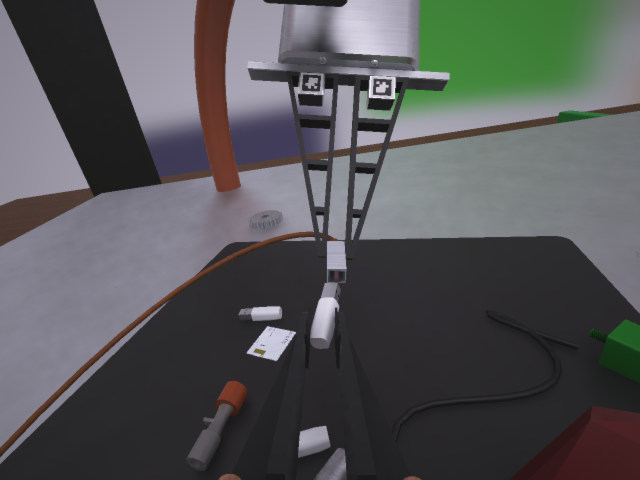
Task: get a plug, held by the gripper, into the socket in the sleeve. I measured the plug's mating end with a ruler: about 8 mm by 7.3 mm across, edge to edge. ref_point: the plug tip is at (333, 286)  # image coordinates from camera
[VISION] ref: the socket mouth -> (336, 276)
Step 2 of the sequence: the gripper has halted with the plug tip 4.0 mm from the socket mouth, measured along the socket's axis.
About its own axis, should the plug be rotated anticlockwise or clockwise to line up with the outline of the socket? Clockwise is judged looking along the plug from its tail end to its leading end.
clockwise

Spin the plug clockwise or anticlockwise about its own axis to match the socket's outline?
clockwise

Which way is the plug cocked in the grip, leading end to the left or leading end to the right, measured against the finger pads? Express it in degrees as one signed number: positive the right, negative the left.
+11.8
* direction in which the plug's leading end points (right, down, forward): [0.22, -0.64, 0.74]

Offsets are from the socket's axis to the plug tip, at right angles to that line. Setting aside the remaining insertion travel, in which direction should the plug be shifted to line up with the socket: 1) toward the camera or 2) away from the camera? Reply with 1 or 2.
1
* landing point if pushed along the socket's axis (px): (333, 281)

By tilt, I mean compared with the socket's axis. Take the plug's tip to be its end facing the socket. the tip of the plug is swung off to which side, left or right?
right

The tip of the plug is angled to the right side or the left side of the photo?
It is angled to the right side.
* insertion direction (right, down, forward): [0.01, -0.63, 0.78]
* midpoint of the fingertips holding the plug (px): (322, 322)
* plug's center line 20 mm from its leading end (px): (326, 315)
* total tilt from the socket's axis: 11.9 degrees
